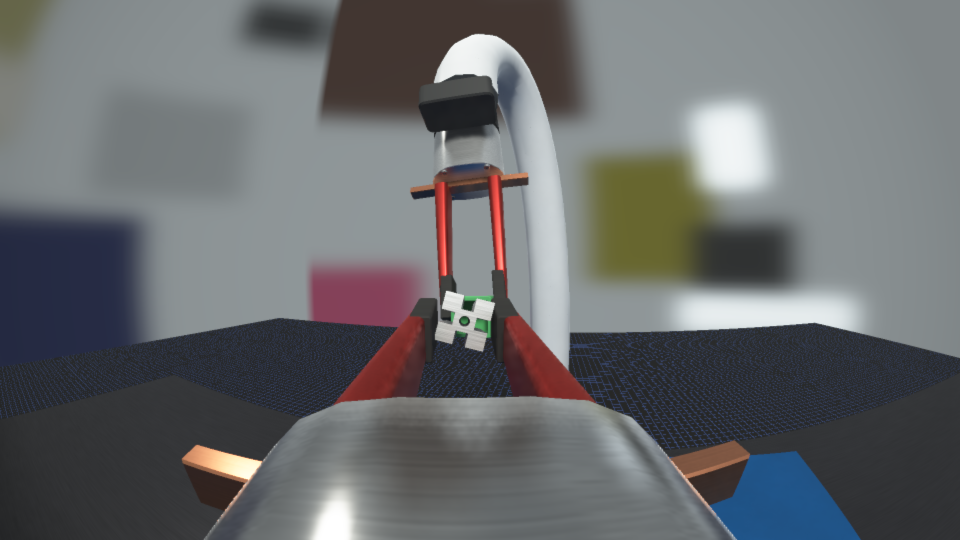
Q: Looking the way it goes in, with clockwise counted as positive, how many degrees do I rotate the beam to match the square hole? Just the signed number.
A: -14.4
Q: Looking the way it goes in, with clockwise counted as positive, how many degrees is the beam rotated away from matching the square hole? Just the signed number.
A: +14.4
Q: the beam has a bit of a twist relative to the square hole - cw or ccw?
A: cw
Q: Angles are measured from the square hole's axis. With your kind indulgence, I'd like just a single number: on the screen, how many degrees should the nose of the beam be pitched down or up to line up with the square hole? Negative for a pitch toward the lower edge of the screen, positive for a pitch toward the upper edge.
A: +4.8°
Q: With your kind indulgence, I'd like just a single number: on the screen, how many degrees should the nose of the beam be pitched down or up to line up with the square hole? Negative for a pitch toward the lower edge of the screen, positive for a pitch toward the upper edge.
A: +4.8°
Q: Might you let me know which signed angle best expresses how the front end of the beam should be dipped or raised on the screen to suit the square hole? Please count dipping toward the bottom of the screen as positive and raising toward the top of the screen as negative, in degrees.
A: -4.8°
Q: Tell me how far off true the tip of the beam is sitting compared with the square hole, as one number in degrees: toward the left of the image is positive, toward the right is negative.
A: 10.4°
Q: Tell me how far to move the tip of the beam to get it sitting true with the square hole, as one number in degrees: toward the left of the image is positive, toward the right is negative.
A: -10.4°
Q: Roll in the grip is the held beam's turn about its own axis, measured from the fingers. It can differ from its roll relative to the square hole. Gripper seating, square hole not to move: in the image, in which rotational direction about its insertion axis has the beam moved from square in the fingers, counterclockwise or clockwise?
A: Clockwise
